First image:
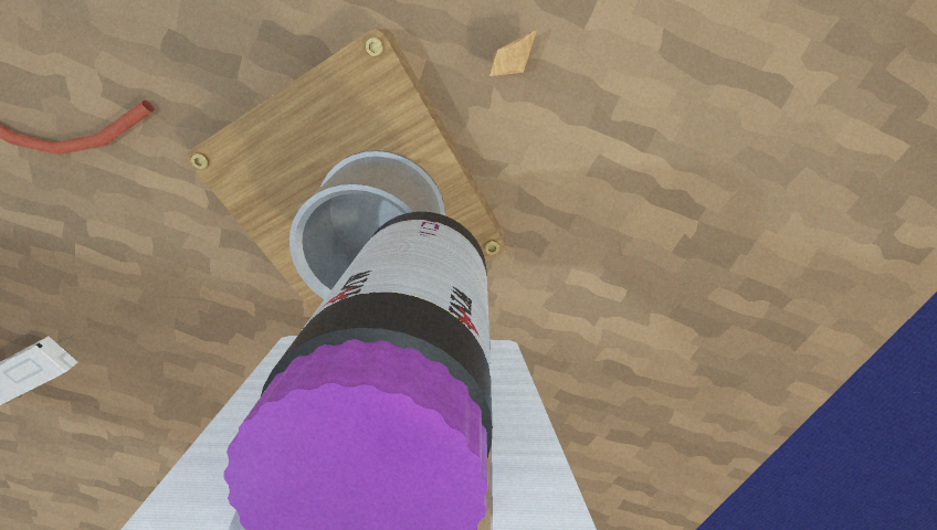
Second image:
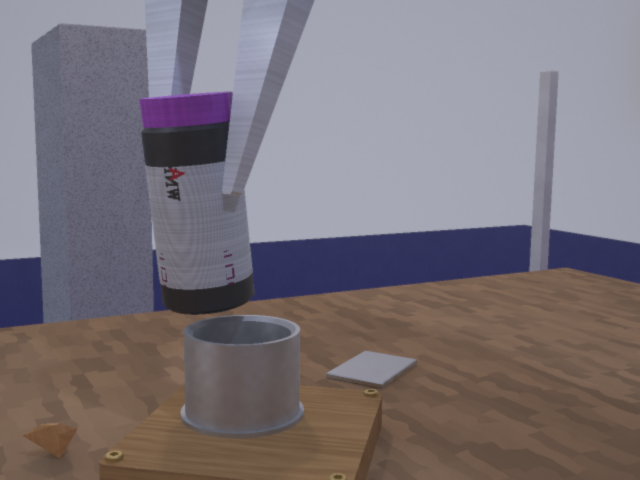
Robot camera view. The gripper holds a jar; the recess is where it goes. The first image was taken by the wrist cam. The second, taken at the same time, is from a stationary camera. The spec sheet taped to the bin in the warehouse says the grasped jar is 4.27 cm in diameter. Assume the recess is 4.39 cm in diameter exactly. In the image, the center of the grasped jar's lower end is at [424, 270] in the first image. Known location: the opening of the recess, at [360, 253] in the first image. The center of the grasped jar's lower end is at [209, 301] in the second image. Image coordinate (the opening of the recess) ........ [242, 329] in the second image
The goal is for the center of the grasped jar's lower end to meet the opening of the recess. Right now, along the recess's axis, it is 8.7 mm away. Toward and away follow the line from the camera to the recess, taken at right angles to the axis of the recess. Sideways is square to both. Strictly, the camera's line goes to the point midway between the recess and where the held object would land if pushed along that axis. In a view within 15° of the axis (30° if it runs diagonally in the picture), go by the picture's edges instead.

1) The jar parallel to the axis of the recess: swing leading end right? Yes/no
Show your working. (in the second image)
Leading end at [209, 301]
50 mm back along its center line: [197, 196]
If it were straight, that would be at [208, 194]
The difference has a component of 10.4 px left
At about 2.22 px/mm, that's 10.4 / 2.22 = 4.7 mm
Its back end leans asin(4.7 / 50) = 5° that way, so its leading end points right
Final answer: no
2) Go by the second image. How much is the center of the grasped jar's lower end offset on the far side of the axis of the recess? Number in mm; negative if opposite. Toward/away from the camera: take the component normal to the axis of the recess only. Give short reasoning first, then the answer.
The second image: leading end at [209, 301], recess at [242, 329]
The first image: leading end at [424, 270], recess at [360, 253]
Let g be the gap along the axis, d the offset away from the second image's camera, and s the offset to the right in the second image
s ≈ -14.8 mm
In the second image it looks 13.3 mm out along the axis: 0.96 g + 0.26 d + 0.01 s = 13.3
In the first image it looks 21.7 mm across the axis (right is positive): 0.98 d - 0.2 s = 21.7
Solving: g = 8.8 mm, d = 19.1 mm
Final answer: 19.1
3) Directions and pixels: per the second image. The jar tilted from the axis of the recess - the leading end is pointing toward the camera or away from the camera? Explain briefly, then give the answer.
If it were straight, the jar would be seen about 77° from end-on
It's seen about 73° from end-on
Its back end leans 77 - 73 = 4° toward the camera, so its leading end points away from the camera
Final answer: away
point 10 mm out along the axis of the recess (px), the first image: [353, 266]
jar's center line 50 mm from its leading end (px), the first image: [402, 344]
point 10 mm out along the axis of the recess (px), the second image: [242, 307]
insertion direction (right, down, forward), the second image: [-0.01, 0.99, 0.15]
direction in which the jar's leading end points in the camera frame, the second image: [0.07, 0.97, 0.23]
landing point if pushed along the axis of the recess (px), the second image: [209, 319]
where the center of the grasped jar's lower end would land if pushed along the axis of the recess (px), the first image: [427, 258]
